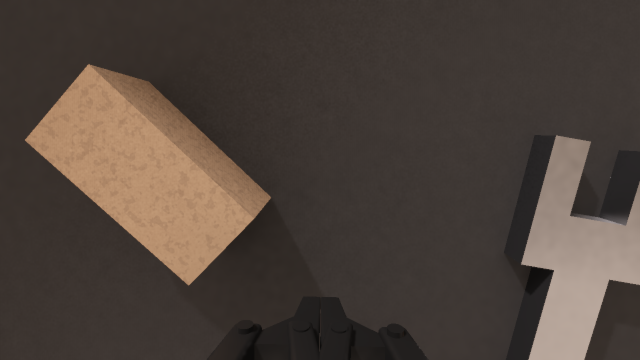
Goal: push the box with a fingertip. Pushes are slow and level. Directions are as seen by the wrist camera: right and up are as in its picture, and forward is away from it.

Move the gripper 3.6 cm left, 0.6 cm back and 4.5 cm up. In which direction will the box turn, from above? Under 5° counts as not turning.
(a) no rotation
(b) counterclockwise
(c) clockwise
b
